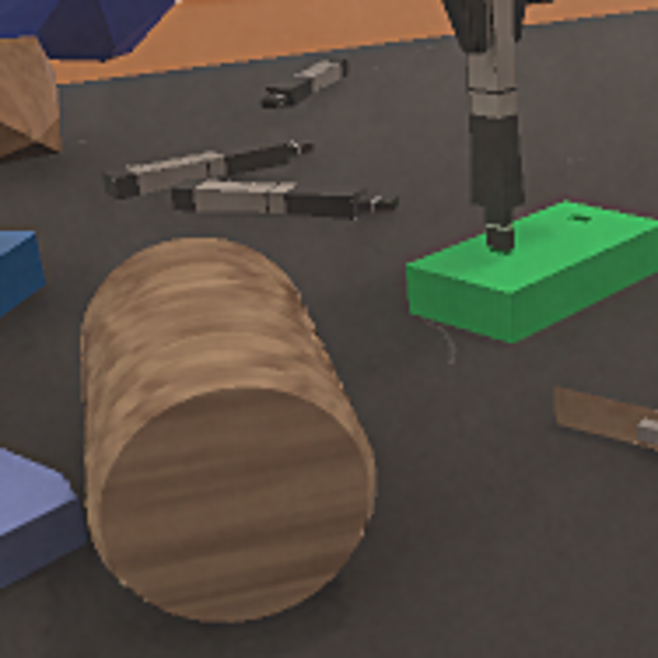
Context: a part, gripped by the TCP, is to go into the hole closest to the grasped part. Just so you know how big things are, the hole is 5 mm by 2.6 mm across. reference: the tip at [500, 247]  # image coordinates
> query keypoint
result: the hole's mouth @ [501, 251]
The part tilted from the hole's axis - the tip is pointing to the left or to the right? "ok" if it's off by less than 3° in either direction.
ok

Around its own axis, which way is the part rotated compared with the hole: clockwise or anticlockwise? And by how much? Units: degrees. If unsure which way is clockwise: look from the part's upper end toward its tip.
Can't tell exactly from this view: probably between 41° clockwise and 22° anticlockwise. I'd look again from closer, or from another side.

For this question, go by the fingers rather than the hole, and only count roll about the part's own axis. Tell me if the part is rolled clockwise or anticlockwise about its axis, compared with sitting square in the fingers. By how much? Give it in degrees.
Hard to tell from this view: probably between 42° clockwise and 21° anticlockwise. I'd look again from closer, or from another side.
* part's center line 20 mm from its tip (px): [494, 142]
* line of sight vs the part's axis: 71°
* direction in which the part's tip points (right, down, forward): [0.03, 0.92, 0.40]
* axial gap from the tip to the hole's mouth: 0.7 mm
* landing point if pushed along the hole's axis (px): [500, 251]
